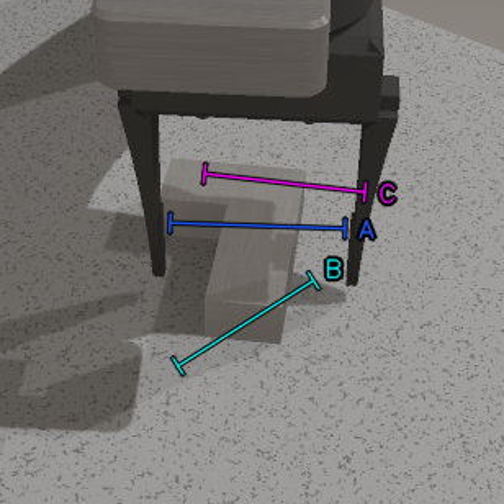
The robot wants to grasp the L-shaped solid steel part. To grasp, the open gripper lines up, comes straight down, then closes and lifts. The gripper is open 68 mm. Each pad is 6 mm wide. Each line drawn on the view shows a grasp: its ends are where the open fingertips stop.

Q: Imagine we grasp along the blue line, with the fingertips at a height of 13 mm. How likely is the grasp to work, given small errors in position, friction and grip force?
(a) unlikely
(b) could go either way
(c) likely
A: c
